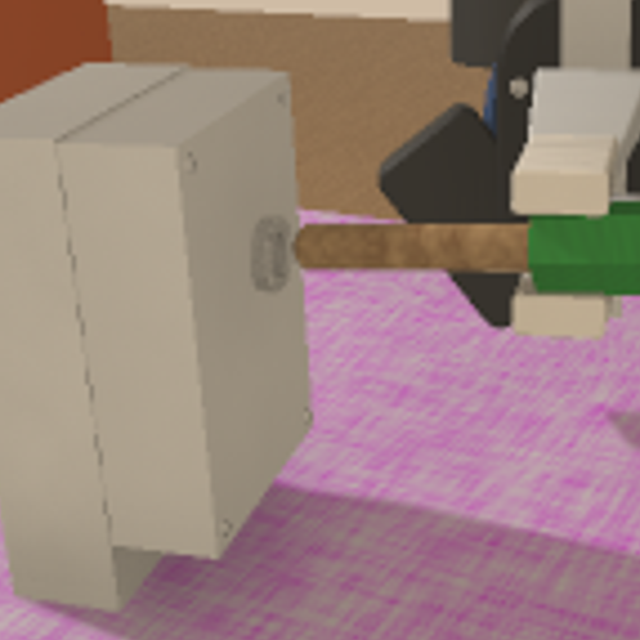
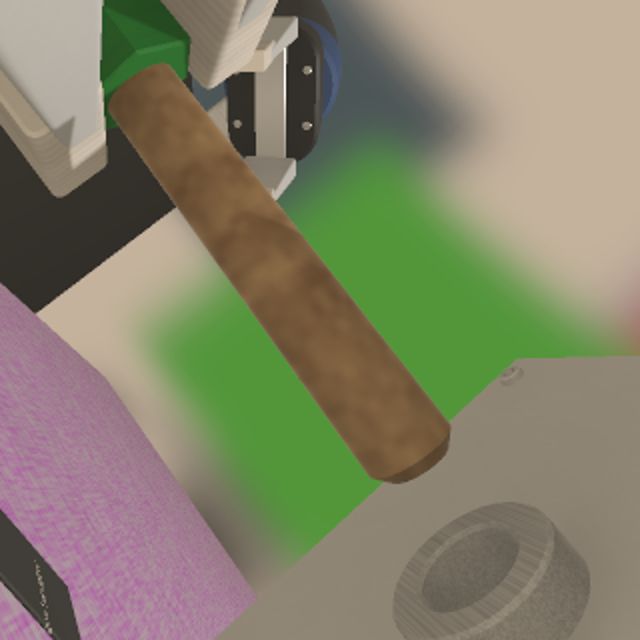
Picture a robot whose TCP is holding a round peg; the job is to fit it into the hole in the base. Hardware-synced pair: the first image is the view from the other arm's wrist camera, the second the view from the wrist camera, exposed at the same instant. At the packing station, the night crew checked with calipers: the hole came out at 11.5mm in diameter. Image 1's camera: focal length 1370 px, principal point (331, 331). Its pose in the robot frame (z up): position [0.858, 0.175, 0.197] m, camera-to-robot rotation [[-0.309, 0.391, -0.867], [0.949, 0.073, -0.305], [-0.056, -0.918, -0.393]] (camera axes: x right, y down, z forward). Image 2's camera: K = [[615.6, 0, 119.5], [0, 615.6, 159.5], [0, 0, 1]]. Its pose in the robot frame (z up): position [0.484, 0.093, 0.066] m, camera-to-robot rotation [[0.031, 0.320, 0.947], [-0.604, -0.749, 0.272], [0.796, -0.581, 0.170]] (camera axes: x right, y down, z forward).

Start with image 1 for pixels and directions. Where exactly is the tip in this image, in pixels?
(300, 247)
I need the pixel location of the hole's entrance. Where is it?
(280, 255)
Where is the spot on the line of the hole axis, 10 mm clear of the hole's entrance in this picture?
(318, 257)
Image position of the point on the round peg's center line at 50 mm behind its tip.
(500, 247)
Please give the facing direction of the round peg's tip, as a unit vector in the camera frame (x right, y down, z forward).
[-0.93, -0.02, 0.38]
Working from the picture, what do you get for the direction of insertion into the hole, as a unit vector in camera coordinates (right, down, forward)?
[-0.95, -0.07, 0.31]
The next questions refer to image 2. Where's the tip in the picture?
(418, 463)
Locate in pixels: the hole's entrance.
(465, 564)
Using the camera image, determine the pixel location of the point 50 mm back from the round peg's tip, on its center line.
(173, 134)
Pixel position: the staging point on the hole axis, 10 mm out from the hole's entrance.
(394, 477)
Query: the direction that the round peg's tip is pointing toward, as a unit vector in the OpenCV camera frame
[0.54, 0.77, -0.33]
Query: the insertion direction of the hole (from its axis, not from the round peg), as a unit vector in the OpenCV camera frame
[0.60, 0.75, -0.27]
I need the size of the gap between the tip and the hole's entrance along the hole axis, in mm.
7.5 mm
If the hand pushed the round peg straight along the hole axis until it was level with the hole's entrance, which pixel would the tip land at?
(467, 522)
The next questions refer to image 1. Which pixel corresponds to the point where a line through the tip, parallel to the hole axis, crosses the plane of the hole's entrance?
(271, 245)
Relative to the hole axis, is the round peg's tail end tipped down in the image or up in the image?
Up
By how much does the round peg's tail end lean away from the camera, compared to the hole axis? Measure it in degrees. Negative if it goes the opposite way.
-4
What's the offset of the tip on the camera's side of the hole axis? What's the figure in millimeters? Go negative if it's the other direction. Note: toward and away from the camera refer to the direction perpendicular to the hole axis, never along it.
6.9
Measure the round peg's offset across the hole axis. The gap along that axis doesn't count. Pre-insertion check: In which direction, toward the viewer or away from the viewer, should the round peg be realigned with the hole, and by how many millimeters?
Away from the viewer, 6.9 mm
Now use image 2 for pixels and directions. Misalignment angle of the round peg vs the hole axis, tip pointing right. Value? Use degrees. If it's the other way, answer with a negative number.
-4
